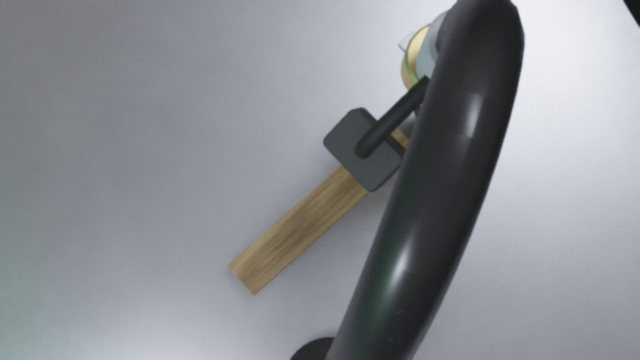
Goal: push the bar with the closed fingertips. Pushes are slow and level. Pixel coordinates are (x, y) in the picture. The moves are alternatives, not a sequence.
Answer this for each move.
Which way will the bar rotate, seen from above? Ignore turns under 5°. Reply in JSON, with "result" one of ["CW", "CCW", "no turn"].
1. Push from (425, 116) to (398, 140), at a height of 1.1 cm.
{"result": "no turn"}
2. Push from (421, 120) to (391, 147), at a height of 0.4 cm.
{"result": "no turn"}
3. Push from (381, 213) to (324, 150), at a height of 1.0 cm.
{"result": "CCW"}
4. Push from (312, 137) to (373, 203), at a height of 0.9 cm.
{"result": "CW"}
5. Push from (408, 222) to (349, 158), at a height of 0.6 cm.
{"result": "CCW"}
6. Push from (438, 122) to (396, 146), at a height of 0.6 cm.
{"result": "no turn"}
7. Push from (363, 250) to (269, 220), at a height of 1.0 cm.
{"result": "CW"}
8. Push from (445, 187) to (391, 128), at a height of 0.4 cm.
{"result": "CCW"}
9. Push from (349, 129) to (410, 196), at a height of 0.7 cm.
{"result": "CW"}
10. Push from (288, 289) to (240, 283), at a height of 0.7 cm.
{"result": "CW"}
